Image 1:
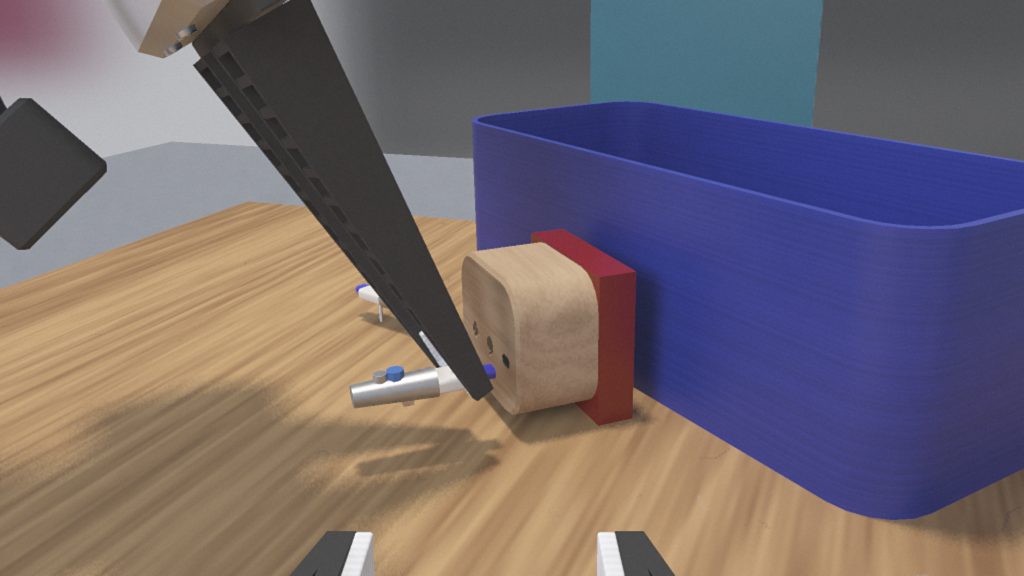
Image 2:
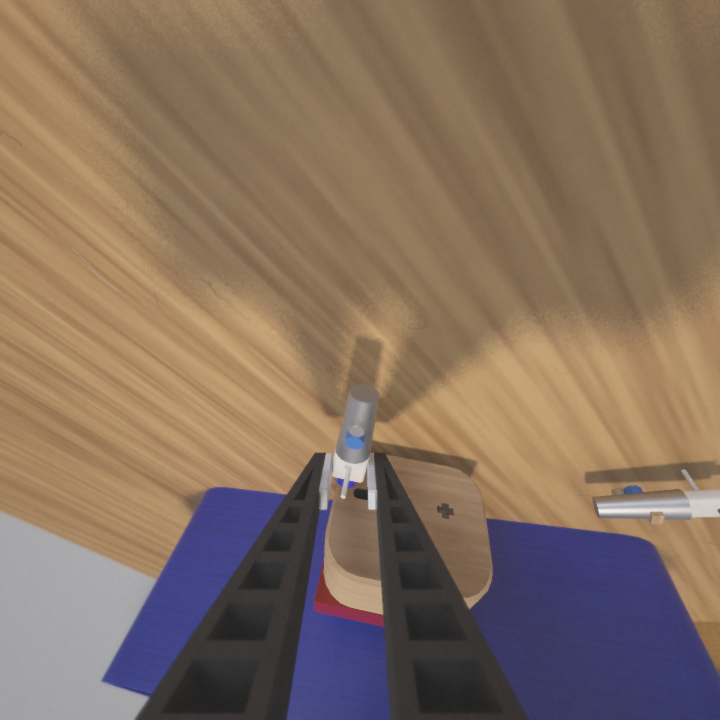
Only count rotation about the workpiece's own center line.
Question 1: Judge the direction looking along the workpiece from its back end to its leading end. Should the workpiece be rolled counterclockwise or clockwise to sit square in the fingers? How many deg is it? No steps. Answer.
counterclockwise, 9 degrees
